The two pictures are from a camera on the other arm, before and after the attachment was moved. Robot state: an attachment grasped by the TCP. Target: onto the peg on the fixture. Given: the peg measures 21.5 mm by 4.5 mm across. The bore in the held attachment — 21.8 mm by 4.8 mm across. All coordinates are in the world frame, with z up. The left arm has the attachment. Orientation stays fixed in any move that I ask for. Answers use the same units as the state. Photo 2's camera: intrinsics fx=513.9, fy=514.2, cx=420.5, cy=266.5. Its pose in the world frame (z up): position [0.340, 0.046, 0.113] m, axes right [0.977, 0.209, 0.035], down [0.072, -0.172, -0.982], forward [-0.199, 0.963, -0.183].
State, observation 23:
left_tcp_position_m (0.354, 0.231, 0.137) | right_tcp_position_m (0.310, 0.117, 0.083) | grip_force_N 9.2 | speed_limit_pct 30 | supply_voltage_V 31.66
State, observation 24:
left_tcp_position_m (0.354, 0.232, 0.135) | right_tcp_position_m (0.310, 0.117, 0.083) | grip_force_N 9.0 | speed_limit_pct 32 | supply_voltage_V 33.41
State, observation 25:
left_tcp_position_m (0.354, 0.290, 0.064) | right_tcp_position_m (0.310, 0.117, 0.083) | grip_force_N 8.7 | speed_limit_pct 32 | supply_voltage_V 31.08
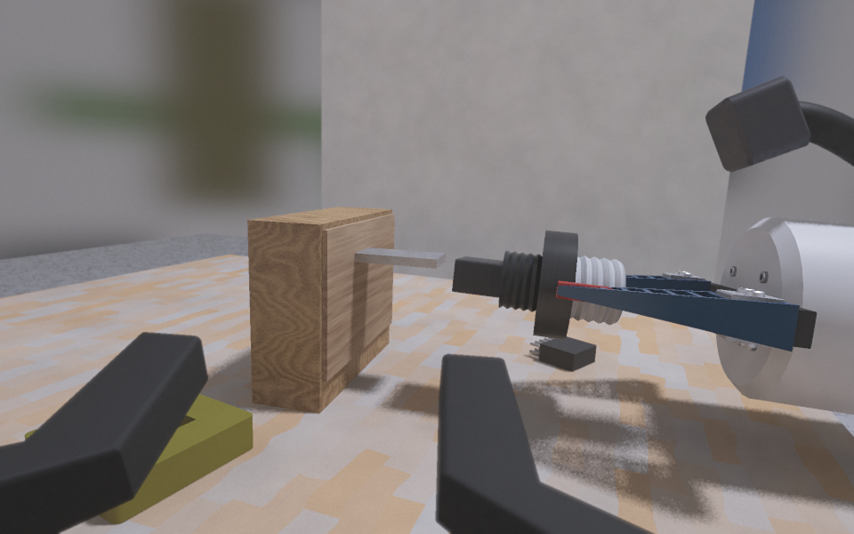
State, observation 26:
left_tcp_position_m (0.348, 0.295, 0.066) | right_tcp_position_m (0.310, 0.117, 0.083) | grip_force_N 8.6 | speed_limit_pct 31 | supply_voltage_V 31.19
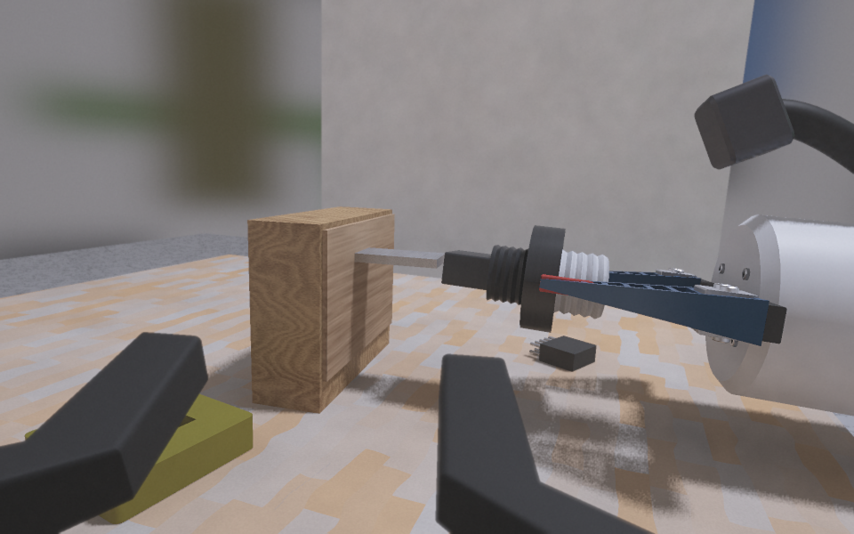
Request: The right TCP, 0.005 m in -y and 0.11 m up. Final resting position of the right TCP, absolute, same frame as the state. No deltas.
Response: (0.310, 0.112, 0.193)

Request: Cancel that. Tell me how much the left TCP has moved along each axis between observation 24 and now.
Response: (-0.006, 0.063, -0.069)

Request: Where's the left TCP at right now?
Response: (0.348, 0.295, 0.066)
